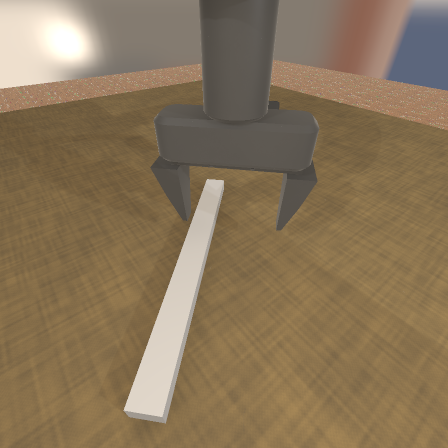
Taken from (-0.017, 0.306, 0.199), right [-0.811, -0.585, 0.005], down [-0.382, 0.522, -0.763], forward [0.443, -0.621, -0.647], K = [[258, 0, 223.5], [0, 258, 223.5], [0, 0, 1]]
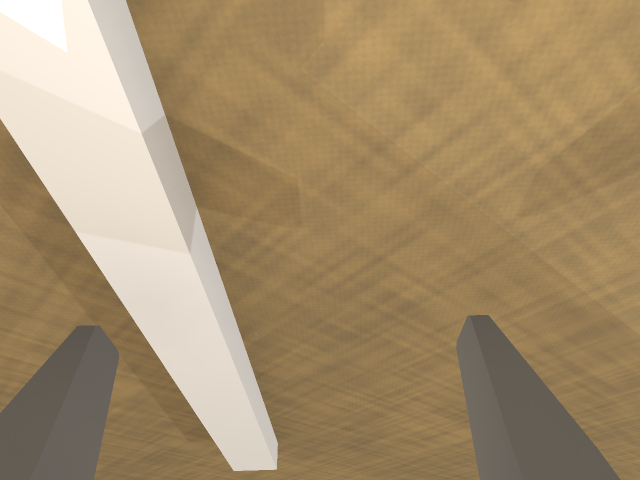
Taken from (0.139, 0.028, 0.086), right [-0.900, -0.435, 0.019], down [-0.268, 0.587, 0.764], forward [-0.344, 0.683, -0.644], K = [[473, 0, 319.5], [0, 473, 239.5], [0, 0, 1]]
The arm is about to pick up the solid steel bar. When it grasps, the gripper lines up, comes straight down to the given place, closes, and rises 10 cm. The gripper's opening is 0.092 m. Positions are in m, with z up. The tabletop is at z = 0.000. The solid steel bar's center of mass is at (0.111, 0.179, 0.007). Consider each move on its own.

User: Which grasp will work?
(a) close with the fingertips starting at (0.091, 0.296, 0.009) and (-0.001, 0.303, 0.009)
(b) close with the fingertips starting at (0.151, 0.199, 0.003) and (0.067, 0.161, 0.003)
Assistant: (b)

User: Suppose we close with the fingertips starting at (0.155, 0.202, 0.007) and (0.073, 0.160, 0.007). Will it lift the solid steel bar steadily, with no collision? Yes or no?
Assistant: Yes

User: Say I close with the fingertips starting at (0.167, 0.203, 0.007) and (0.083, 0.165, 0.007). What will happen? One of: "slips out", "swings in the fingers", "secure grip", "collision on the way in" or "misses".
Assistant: secure grip

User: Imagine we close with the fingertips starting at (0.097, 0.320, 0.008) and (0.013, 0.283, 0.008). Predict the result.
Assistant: It swings in the fingers, since they grip too far from its center of mass.

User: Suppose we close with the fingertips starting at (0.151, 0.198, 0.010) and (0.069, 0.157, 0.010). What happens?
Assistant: It's held firmly, and lifts cleanly.

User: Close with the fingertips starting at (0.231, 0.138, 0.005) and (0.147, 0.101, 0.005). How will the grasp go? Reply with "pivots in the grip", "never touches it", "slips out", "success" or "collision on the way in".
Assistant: collision on the way in

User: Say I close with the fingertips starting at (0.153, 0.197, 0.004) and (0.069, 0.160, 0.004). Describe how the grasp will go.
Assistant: It's held firmly, and lifts cleanly.

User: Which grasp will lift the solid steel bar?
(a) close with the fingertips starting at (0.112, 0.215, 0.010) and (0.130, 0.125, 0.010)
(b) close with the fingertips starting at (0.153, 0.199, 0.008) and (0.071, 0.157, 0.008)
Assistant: (b)
